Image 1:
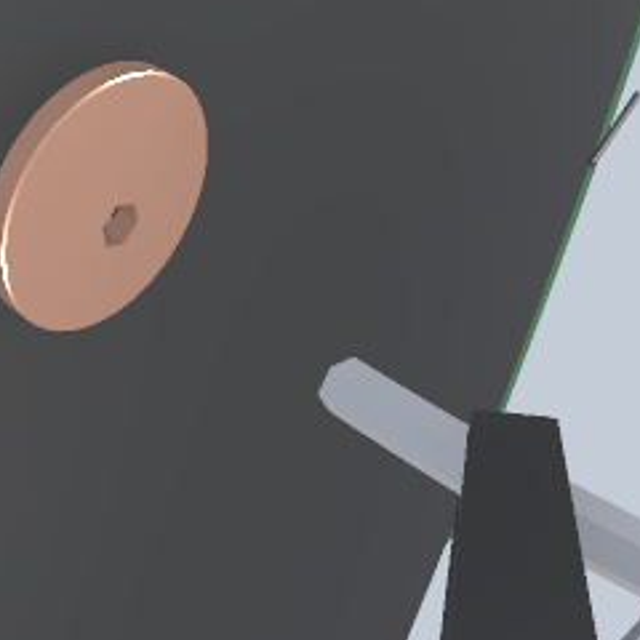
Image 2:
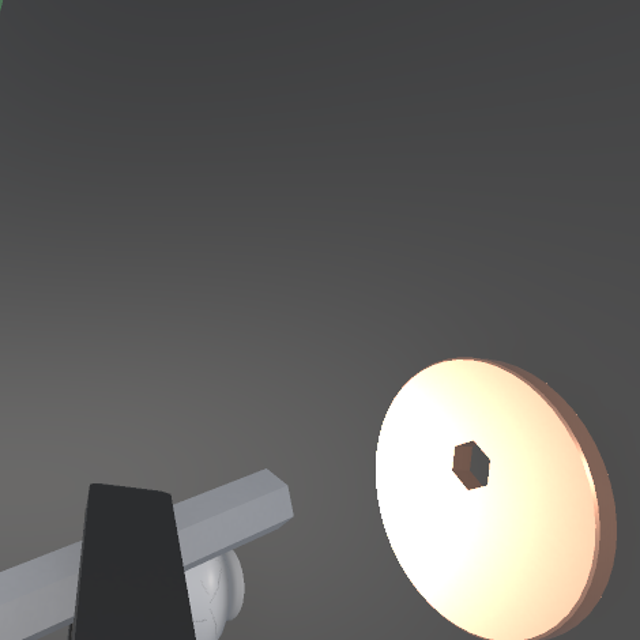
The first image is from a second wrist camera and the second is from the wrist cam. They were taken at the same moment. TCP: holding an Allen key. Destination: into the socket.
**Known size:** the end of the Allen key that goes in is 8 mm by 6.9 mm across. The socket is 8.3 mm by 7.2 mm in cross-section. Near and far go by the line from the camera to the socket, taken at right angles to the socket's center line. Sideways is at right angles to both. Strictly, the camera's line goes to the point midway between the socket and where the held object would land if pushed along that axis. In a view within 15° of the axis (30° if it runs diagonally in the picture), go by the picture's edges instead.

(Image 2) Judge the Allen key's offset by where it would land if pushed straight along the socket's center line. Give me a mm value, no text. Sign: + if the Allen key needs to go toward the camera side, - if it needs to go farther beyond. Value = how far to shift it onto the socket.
-3.6
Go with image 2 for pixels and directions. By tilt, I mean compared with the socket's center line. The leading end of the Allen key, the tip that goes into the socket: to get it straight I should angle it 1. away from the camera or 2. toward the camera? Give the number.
2
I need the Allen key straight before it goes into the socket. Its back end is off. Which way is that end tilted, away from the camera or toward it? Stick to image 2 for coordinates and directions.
Toward the camera.
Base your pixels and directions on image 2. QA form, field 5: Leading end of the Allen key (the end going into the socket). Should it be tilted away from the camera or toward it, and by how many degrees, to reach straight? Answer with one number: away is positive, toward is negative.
-5.9°
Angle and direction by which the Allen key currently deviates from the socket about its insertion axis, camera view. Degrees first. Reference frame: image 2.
13.8° counterclockwise
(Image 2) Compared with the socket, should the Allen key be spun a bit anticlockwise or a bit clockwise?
clockwise
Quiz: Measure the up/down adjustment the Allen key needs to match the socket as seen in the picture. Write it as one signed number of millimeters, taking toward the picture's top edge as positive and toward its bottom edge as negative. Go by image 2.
+4.2 mm
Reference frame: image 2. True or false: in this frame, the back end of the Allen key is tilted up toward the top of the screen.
False
